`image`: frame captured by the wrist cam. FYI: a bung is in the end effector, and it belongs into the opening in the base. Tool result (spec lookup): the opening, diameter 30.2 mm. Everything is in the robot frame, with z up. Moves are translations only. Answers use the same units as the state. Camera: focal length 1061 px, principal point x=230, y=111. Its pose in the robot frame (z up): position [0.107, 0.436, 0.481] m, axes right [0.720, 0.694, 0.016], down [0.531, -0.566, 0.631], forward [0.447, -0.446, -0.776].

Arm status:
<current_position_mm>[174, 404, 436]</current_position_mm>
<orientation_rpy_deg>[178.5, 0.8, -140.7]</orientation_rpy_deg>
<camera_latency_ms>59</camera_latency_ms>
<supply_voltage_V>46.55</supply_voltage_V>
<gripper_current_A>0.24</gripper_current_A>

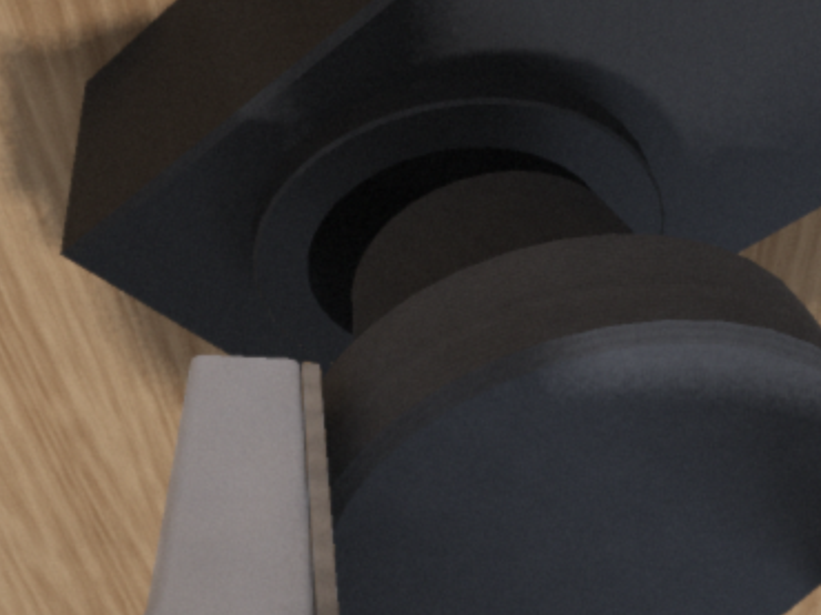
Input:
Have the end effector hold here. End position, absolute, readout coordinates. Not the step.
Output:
[174, 404, 436]
